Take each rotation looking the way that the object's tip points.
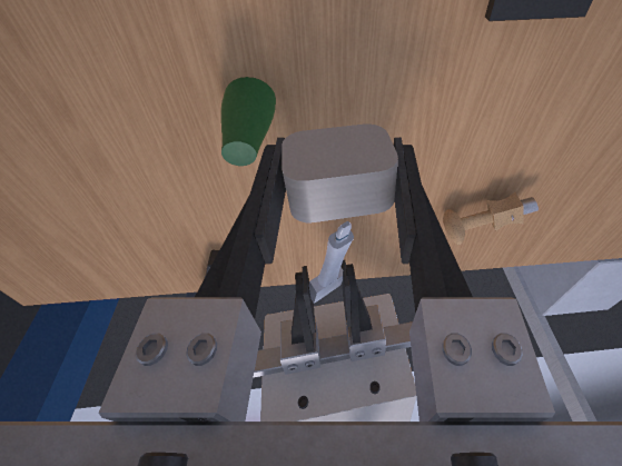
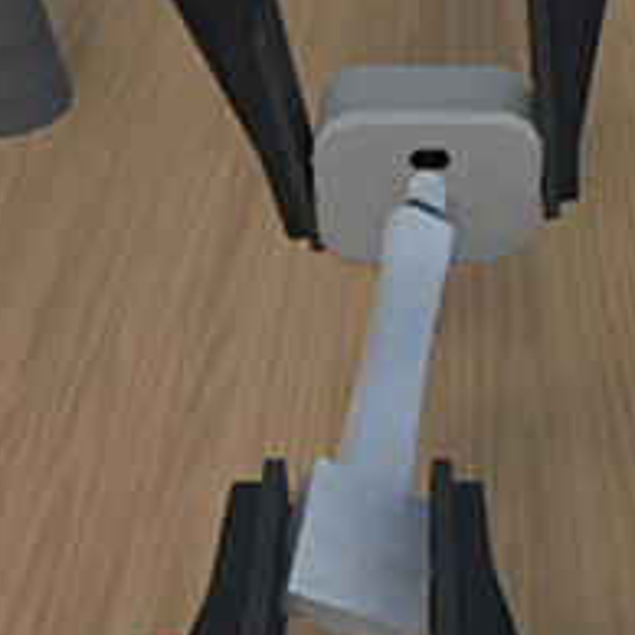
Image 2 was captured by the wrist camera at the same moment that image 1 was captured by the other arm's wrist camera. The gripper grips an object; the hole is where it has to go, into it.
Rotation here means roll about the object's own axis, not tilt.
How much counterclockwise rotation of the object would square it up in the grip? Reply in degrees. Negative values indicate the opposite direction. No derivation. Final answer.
26
